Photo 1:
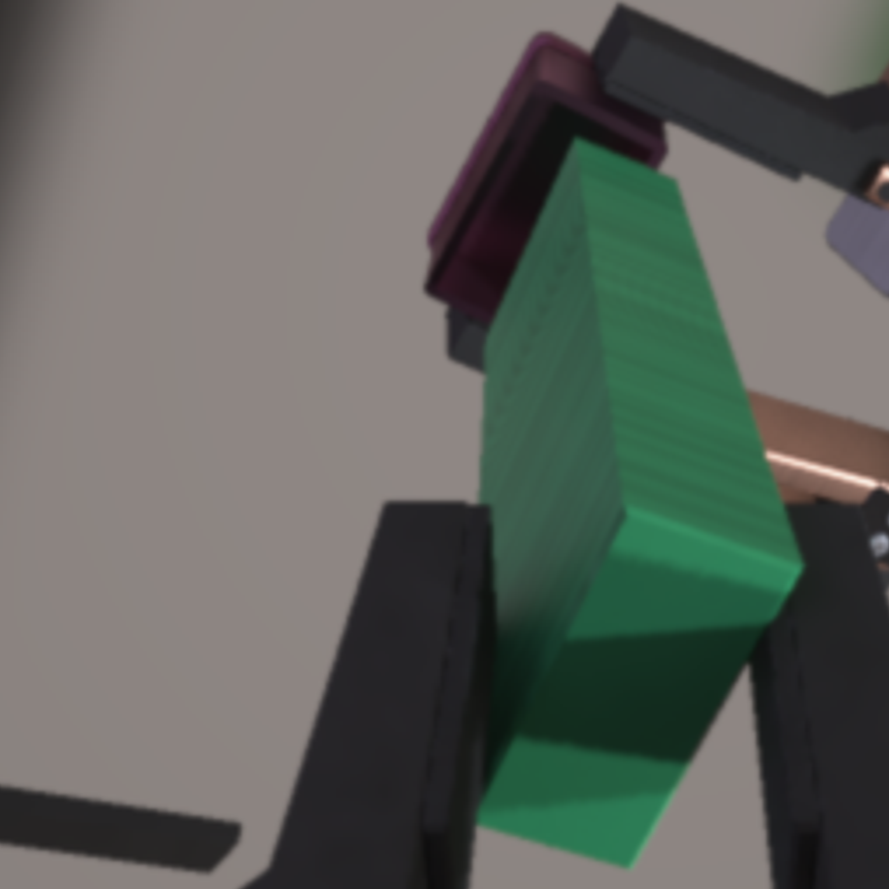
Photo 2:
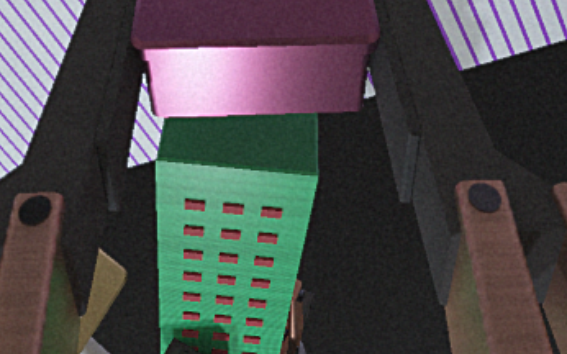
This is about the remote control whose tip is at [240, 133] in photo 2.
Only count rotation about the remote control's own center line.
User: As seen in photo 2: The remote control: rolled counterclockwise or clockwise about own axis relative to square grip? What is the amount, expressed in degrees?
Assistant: 24 deg counterclockwise
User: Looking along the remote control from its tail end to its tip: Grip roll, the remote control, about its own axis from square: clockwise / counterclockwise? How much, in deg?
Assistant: 24 deg clockwise
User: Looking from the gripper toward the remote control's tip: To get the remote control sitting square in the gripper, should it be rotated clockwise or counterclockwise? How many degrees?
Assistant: 24 deg counterclockwise
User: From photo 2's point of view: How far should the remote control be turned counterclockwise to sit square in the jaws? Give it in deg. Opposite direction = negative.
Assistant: -24
